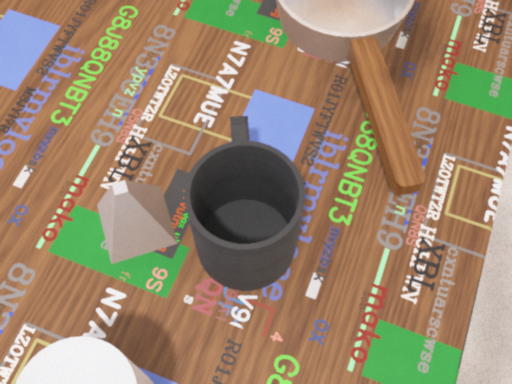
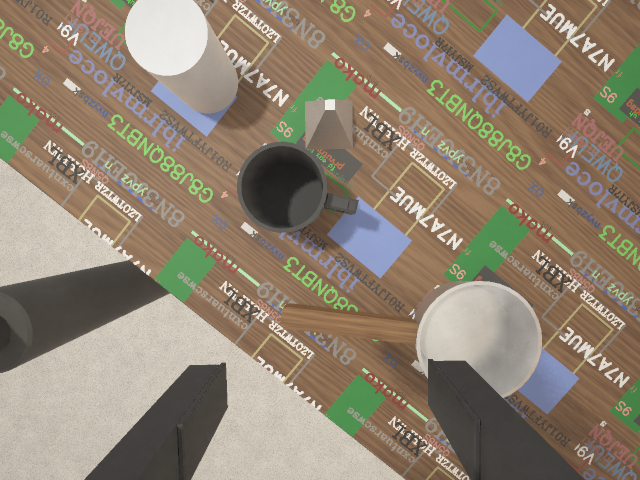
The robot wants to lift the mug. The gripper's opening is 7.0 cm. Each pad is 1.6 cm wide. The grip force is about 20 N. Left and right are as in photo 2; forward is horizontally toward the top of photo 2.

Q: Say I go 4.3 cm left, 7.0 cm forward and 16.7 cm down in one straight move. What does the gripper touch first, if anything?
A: The mug
